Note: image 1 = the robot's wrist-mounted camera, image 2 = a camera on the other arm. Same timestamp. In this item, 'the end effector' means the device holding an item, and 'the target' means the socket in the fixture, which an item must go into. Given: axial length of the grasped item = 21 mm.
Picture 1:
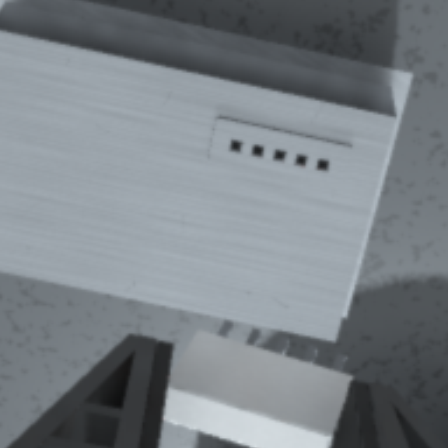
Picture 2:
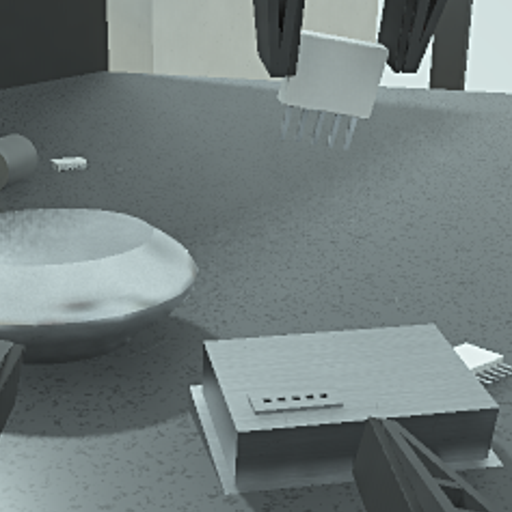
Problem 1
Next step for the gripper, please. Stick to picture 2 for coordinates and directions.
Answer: Swing the item's back end 10.0° left and 4.6° to the near side, pivoting on its leading end. Shift the item 1 mm right and 1 mm to the far side. Then push it straight in.
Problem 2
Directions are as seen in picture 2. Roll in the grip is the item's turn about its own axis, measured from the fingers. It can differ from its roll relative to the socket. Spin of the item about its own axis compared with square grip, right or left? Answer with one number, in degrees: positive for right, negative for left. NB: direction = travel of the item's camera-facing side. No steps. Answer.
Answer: 0.1
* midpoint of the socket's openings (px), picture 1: (279, 155)
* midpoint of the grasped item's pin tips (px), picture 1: (284, 341)
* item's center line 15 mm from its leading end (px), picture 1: (256, 399)
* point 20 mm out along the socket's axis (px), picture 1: (277, 203)
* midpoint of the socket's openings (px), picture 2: (295, 397)
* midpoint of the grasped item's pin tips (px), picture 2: (313, 143)
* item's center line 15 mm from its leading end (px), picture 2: (333, 70)
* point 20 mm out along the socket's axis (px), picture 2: (302, 326)
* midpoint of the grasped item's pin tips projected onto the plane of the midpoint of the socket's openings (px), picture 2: (289, 399)
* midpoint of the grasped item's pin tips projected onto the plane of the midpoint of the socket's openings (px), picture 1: (290, 155)
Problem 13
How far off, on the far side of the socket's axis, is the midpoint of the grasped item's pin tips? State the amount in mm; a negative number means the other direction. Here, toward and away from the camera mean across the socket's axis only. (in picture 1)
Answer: 0
